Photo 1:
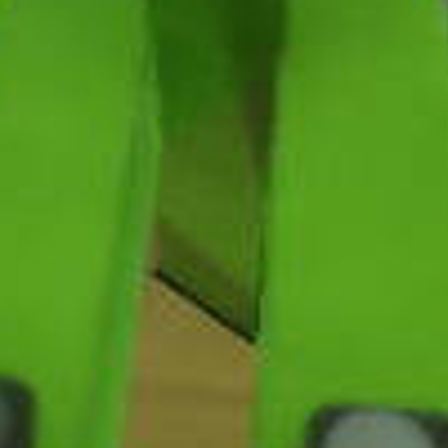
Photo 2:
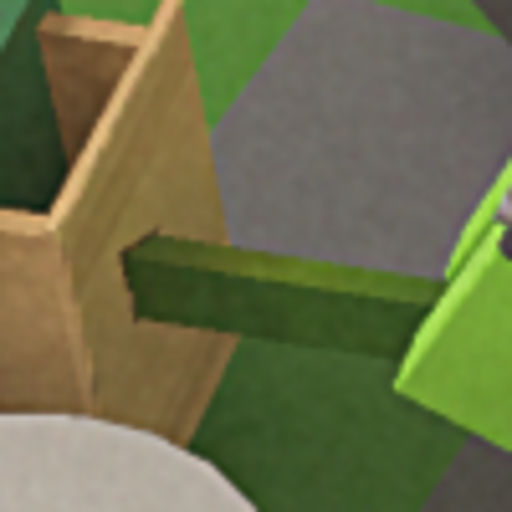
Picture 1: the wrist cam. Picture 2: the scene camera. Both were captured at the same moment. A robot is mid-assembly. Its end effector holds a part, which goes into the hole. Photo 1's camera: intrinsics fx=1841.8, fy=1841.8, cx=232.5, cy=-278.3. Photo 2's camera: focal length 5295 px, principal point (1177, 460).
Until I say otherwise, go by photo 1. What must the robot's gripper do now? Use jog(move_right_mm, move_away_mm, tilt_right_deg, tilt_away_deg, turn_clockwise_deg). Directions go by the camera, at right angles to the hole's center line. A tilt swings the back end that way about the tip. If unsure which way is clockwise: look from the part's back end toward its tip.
jog(-0.1, 0.0, 0, 0, 0)

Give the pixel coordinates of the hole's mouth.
(223, 276)

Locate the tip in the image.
(224, 276)

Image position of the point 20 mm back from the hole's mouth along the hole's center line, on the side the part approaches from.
(226, 206)

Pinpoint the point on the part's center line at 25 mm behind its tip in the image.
(228, 185)

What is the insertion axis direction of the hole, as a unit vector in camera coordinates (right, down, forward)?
[-0.01, 0.53, 0.85]

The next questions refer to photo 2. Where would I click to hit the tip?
(139, 269)

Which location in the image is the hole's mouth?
(138, 269)

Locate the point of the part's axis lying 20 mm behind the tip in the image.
(313, 297)

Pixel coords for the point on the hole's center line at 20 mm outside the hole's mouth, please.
(312, 296)

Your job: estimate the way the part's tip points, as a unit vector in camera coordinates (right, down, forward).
[-0.97, -0.16, 0.16]

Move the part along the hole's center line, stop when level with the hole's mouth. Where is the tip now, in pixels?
(138, 269)

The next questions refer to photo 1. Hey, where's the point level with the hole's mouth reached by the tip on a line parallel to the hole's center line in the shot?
(224, 276)
